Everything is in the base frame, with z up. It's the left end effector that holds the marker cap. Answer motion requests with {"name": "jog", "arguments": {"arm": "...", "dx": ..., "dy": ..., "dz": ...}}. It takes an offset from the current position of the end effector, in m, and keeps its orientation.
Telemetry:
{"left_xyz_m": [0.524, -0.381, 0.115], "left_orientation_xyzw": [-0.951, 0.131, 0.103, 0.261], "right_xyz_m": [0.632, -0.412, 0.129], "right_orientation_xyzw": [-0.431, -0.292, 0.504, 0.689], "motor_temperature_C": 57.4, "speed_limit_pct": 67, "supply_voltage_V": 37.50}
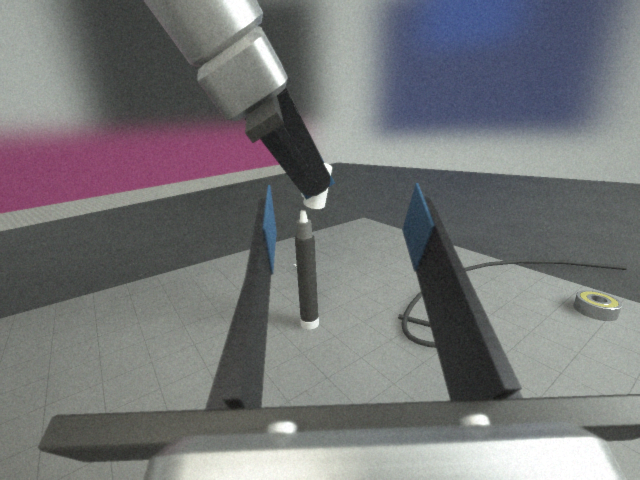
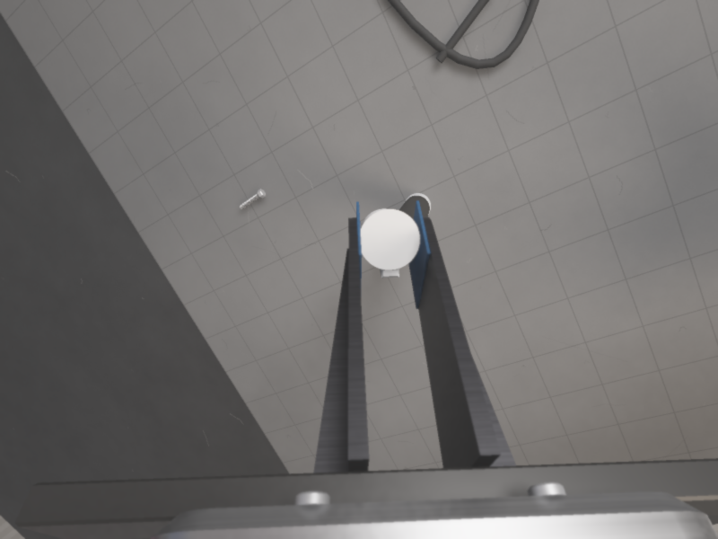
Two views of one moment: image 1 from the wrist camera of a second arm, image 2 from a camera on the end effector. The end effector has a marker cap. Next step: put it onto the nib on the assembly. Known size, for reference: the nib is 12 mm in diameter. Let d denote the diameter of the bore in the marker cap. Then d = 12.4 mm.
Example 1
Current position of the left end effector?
[0.524, -0.381, 0.115]
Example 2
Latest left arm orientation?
[-0.951, 0.131, 0.103, 0.261]
